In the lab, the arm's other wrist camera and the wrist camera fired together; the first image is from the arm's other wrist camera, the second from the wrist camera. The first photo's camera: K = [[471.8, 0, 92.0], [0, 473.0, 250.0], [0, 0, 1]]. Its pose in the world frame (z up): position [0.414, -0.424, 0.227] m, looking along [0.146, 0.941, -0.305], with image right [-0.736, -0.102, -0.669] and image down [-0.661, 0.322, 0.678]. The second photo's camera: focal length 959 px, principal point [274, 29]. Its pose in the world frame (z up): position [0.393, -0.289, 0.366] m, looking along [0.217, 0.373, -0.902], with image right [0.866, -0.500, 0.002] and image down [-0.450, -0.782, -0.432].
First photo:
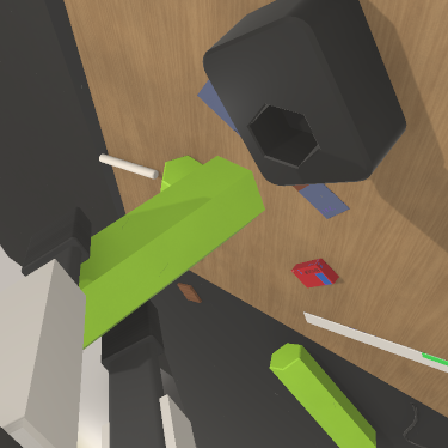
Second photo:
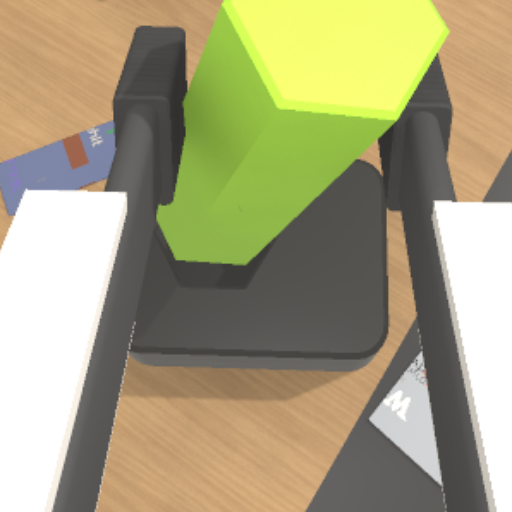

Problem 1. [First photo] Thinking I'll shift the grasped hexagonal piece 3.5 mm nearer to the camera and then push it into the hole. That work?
No. That move goes the wrong way. Swing the grasped hexagonal piece's back end 10° to the right and 7° further from the camera, pivoting on its tip. Move the grasped hexagonal piece 3.5 mm further from the camera. Then push it straight in.
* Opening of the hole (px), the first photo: [282, 137]
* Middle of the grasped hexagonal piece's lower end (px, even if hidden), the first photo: [232, 191]
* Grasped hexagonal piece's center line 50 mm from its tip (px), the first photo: [163, 240]
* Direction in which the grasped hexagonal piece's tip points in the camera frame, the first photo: [0.77, -0.51, 0.39]
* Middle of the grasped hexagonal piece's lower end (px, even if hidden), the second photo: [213, 203]
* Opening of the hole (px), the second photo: [216, 233]
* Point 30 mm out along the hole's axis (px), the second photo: [211, 210]
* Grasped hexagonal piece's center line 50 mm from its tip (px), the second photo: [245, 156]
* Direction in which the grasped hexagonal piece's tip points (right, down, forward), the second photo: [-0.22, 0.40, 0.89]
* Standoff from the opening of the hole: 48.9 mm
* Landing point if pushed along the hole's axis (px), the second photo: [221, 241]
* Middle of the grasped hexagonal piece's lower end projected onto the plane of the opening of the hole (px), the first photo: [284, 133]

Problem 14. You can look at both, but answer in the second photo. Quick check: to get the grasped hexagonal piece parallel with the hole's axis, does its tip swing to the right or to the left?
Right

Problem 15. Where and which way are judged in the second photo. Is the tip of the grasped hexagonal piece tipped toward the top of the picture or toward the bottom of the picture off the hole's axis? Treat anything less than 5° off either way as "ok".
ok

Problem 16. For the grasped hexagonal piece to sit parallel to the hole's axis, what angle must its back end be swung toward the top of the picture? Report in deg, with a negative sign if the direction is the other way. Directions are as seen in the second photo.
1

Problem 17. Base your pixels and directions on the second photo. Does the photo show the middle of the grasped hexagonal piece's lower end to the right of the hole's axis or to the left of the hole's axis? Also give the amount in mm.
Right, 2.0 mm

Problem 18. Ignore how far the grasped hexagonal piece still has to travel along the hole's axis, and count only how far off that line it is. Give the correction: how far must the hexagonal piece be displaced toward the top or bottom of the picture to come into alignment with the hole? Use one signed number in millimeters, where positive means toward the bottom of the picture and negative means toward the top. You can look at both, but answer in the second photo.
-2.9 mm

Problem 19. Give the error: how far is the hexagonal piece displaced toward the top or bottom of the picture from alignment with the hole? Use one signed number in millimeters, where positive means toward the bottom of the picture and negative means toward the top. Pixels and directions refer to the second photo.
+2.9 mm
